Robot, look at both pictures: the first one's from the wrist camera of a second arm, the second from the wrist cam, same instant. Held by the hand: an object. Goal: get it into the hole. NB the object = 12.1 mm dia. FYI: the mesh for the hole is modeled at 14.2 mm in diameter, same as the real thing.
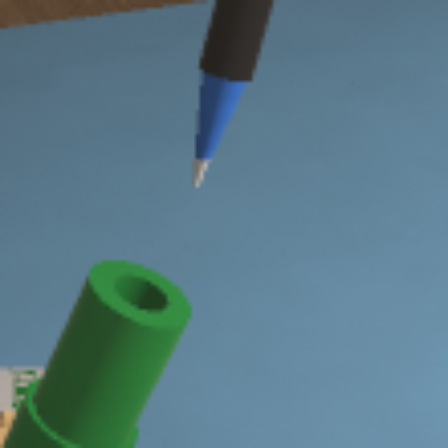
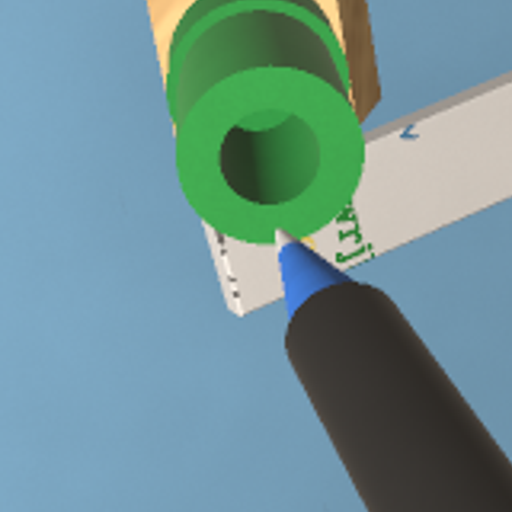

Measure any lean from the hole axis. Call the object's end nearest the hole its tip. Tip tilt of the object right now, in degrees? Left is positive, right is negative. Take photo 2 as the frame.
+9.5°
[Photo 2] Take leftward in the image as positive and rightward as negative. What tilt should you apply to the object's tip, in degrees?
-9.5°
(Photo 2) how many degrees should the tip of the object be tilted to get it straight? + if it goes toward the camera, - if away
-4.2°
